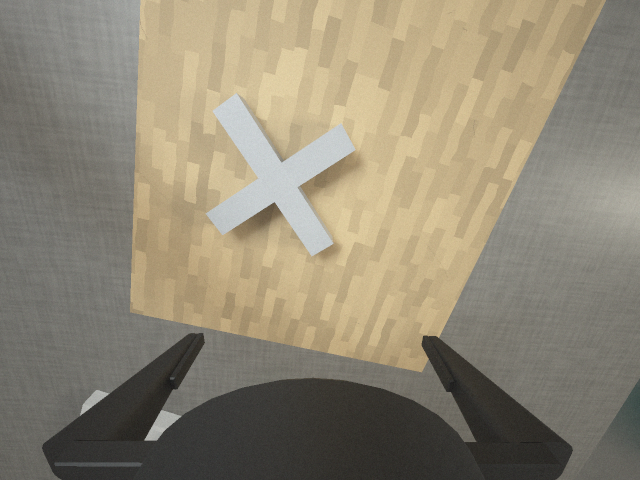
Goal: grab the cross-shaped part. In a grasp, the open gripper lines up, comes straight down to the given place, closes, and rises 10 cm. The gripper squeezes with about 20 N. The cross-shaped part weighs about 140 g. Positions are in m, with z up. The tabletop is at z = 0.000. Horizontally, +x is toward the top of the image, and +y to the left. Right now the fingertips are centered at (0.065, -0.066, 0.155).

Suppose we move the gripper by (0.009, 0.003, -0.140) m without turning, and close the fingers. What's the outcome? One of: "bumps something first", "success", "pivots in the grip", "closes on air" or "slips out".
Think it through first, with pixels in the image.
Open fingertips: (260, 231) and (364, 233)
Their height above the table: 0.015 m
Way in: clear.
The fingers overlap it by 0.008 m from their tips.
Width at the pads: 0.032 m
Once gripped, the pads press on it about 25° from head-on.
Weight: about 140 g
Center of mass: (279, 181), 0.057 m horizontally from the middle of where it's gripped
That's more twist than the pads can resist.
Answer: pivots in the grip

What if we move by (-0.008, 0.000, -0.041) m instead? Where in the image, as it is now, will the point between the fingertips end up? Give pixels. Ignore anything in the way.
(314, 305)

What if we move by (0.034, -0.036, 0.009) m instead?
(405, 282)

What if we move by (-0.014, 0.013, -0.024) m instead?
(291, 330)

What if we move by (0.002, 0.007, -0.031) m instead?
(303, 298)

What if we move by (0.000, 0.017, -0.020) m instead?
(281, 314)

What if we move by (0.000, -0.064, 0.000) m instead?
(450, 337)

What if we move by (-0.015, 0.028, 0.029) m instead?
(238, 423)

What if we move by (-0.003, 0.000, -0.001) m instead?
(314, 342)
